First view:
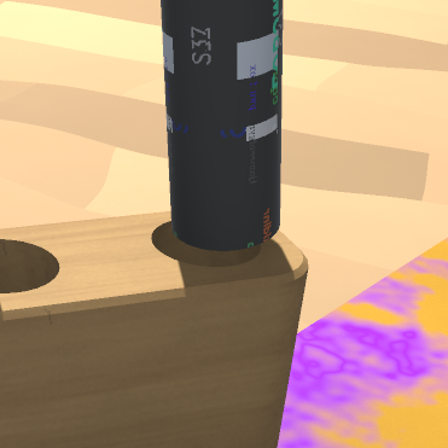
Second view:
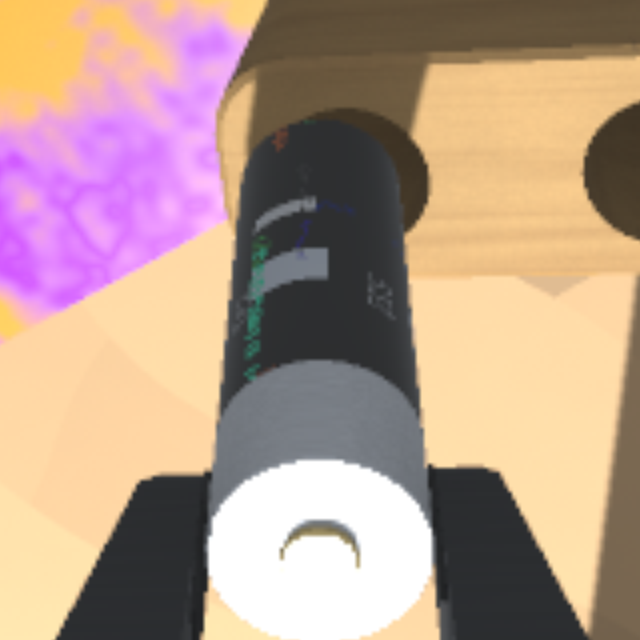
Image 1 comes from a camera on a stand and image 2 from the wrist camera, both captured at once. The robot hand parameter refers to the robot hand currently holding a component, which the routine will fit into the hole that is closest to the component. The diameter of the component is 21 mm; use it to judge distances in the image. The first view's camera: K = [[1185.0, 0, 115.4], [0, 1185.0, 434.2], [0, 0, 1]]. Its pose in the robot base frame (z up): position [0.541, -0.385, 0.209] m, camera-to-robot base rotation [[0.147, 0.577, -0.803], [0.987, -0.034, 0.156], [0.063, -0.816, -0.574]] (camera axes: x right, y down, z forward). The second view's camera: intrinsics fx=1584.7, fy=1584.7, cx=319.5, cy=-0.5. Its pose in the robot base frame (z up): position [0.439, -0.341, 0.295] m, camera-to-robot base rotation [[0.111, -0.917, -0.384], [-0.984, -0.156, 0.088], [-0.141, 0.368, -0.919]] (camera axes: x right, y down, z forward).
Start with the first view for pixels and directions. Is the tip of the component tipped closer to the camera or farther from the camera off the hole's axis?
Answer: farther
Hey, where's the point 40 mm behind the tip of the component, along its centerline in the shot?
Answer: x=222, y=19
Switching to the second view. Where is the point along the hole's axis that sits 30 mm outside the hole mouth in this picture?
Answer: x=317, y=302
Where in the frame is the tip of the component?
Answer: x=319, y=189
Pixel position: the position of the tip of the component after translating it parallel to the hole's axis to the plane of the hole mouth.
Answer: x=323, y=178
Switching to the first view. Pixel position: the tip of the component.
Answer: x=225, y=225
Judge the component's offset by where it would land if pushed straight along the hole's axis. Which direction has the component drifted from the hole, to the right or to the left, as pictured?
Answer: It has drifted to the right.
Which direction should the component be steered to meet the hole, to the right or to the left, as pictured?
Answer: It should be steered to the left.
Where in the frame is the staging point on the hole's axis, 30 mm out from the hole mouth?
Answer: x=223, y=90
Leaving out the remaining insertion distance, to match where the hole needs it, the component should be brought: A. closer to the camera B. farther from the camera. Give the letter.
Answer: A
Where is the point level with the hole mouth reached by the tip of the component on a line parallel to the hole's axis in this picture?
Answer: x=223, y=240
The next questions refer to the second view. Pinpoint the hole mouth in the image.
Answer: x=349, y=180
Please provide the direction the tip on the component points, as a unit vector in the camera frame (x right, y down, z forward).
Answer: [0.00, -0.37, 0.93]
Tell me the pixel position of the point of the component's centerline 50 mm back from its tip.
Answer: x=319, y=421
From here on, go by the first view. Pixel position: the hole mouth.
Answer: x=206, y=241
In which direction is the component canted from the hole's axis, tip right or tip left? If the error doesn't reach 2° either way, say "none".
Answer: right
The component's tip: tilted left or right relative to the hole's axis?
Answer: right
